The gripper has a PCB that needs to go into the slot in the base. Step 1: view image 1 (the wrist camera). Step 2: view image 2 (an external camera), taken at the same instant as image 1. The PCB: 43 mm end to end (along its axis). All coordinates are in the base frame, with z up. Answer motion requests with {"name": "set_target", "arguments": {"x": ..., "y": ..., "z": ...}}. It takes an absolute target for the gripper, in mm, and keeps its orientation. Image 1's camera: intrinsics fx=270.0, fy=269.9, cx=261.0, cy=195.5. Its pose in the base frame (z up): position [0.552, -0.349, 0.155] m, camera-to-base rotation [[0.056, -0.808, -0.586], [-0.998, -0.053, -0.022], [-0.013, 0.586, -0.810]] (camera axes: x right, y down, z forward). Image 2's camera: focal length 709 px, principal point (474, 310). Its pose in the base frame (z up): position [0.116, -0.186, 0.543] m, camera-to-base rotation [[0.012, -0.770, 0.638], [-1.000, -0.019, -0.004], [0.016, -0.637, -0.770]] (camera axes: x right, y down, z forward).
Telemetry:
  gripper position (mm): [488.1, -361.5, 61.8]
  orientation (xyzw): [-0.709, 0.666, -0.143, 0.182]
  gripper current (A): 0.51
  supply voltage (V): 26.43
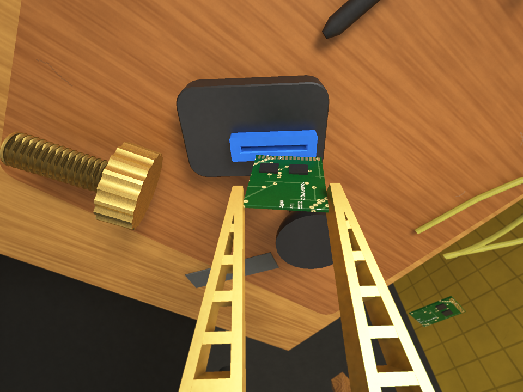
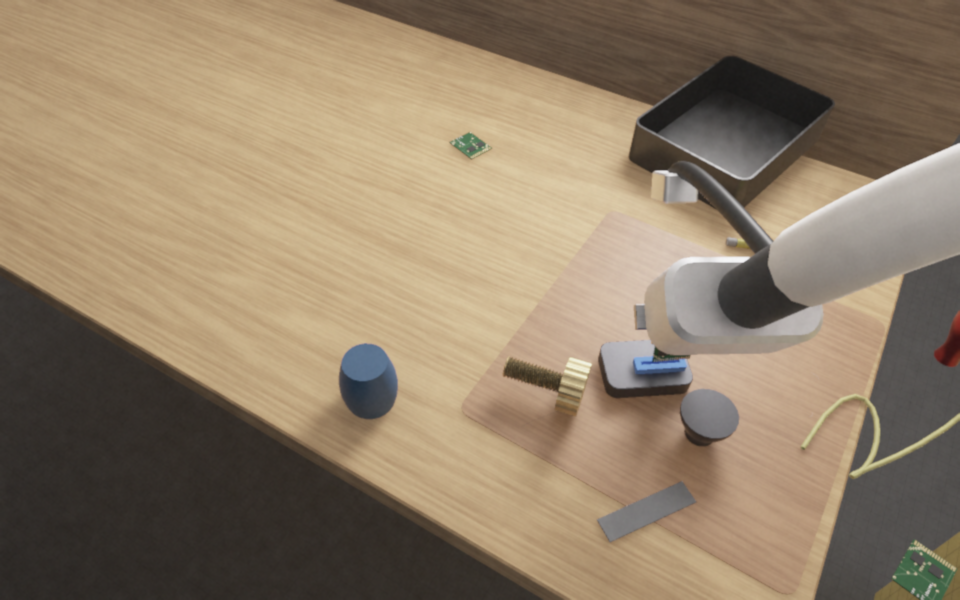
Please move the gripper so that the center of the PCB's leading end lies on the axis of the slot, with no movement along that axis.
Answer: {"name": "set_target", "arguments": {"x": 489.7, "y": -353.8, "z": 61.8}}

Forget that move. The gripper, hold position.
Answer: {"name": "set_target", "arguments": {"x": 488.1, "y": -361.5, "z": 61.8}}
